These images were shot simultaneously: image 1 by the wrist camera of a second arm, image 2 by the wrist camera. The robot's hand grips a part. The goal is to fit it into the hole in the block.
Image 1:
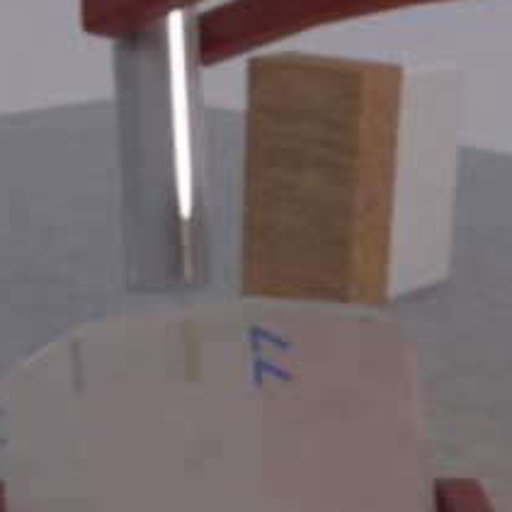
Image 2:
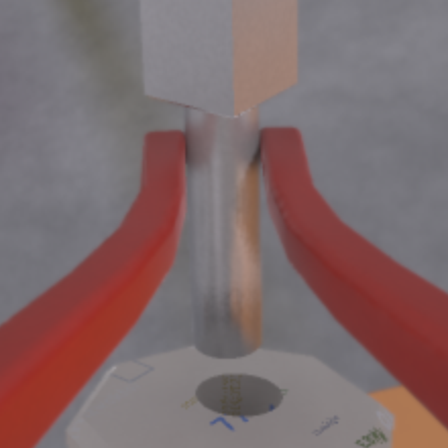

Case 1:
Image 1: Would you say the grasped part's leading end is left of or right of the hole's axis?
left
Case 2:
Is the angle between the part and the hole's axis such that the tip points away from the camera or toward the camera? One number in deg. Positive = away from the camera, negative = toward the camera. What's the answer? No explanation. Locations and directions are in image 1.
6
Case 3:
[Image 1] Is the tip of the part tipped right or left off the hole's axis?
left
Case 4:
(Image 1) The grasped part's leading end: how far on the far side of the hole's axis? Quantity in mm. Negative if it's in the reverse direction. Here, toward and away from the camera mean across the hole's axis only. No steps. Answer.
-1.5
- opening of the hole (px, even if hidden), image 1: (188, 364)
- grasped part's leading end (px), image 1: (168, 286)
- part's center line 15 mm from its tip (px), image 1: (161, 150)
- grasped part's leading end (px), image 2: (227, 339)
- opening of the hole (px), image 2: (239, 394)
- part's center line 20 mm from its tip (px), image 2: (224, 209)
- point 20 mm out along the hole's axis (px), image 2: (243, 261)
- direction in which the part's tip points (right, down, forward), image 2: [0.04, 0.92, 0.38]
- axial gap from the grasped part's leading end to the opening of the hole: 8.5 mm
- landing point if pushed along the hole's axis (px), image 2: (225, 394)
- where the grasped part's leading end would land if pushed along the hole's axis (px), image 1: (176, 361)
